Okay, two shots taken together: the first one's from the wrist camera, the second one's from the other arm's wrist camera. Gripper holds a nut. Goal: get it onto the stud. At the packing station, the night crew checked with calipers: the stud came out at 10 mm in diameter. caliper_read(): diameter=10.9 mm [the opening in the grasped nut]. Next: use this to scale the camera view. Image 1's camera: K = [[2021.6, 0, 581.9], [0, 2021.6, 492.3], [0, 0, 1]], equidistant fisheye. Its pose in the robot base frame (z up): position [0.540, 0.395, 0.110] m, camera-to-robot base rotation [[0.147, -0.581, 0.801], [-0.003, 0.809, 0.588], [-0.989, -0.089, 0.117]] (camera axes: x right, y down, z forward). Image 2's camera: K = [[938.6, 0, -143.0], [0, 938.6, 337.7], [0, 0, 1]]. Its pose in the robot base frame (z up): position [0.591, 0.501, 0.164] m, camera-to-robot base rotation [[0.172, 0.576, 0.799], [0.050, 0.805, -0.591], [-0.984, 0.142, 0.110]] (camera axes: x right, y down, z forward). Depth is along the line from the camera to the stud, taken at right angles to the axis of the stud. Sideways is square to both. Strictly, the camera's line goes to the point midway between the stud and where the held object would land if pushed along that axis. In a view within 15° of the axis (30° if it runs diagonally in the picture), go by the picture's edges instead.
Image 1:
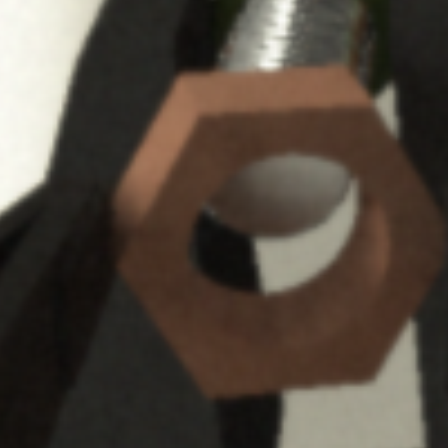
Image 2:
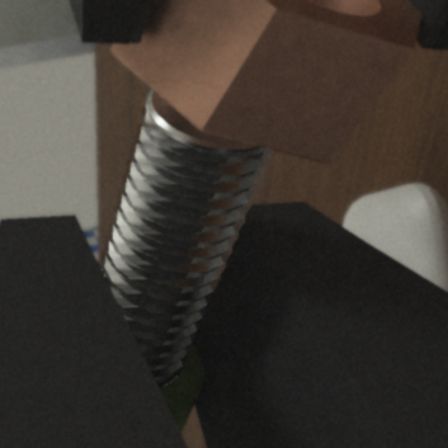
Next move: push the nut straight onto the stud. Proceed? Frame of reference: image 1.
Not yet. Swing the nut's tail end 14° left and 6° to the far side, pivoting on its leading end. Move the nut 1.4 mm to the near side. Then guide it straight on.
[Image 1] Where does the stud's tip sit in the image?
[269, 165]
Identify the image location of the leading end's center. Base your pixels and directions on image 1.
[263, 203]
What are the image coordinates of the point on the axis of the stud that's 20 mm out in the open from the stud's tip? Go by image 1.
[233, 306]
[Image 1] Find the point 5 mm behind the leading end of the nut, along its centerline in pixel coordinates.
[278, 232]
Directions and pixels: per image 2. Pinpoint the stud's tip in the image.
[214, 107]
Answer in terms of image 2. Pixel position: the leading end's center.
[228, 86]
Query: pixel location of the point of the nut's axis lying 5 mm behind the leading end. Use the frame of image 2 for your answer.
[268, 21]
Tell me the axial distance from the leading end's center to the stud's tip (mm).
2.6 mm
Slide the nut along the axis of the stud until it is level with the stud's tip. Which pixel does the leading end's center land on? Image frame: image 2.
[217, 118]
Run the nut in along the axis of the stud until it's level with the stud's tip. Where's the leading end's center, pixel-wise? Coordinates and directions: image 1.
[267, 187]
